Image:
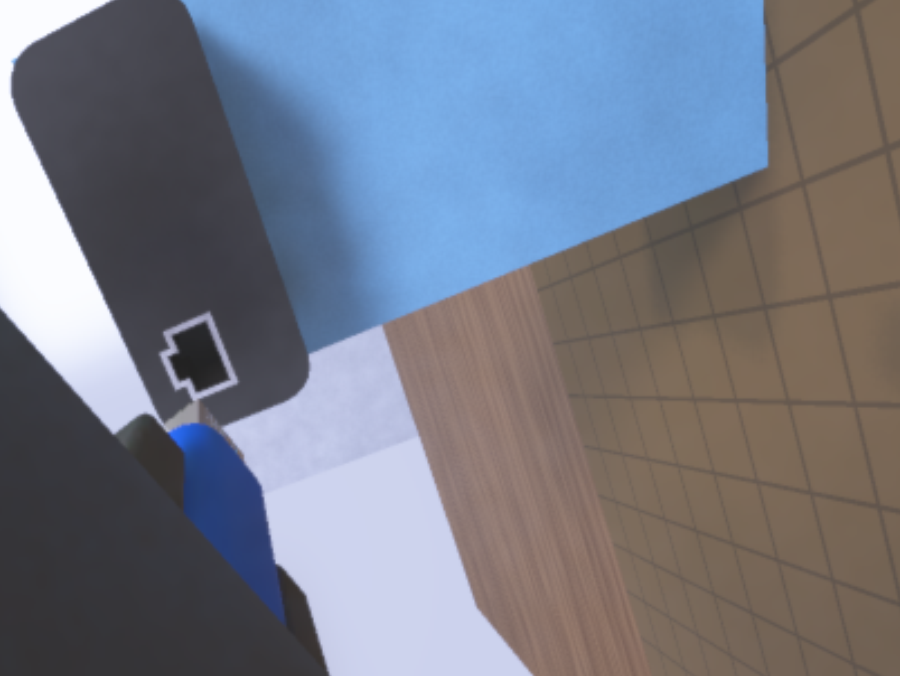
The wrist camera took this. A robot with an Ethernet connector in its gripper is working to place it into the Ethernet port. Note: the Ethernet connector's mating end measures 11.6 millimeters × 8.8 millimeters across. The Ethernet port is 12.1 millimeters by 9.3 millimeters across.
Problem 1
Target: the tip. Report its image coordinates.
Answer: (204, 438)
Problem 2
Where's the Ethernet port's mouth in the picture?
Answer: (201, 357)
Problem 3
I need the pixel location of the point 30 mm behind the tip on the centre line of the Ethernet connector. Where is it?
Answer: (207, 531)
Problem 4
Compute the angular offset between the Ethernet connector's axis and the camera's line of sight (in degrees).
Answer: 22.2 degrees
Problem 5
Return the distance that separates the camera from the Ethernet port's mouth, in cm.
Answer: 15.3 cm
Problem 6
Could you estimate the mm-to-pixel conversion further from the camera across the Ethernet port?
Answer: 5.3
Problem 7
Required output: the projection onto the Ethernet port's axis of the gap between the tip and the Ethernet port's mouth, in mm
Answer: 31.6 mm
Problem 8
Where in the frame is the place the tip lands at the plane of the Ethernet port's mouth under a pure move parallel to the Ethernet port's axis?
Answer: (201, 374)
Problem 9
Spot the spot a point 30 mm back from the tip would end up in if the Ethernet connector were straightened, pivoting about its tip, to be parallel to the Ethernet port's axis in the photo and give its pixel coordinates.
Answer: (207, 531)
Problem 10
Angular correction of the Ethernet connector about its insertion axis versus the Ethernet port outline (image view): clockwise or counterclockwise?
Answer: clockwise
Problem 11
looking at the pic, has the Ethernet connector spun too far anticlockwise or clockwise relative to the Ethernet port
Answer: anticlockwise
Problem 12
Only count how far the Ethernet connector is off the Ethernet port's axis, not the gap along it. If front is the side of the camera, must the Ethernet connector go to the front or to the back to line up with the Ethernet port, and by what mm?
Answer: To the front, 3.2 mm.
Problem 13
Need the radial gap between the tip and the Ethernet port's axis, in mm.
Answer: 3.2 mm
